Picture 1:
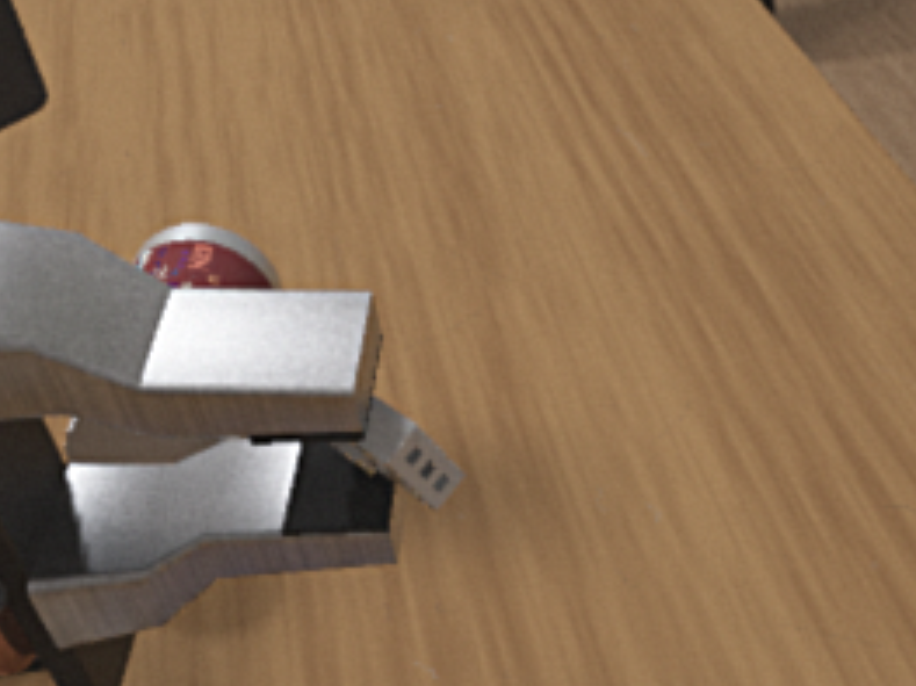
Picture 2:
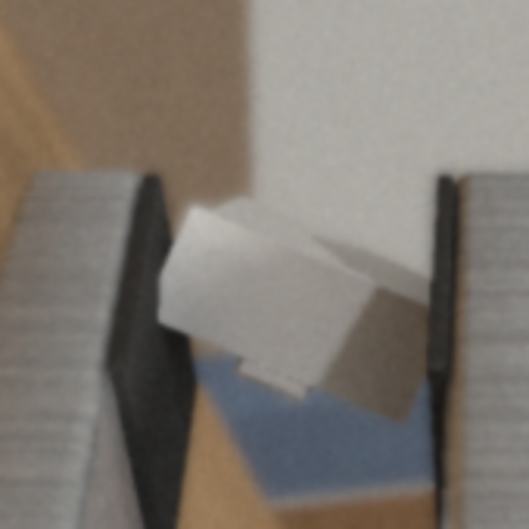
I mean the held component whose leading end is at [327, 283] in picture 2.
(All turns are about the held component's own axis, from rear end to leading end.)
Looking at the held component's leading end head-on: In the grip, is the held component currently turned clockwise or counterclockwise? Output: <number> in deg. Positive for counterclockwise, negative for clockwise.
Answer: 23.1
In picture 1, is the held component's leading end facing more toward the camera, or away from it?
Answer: Toward
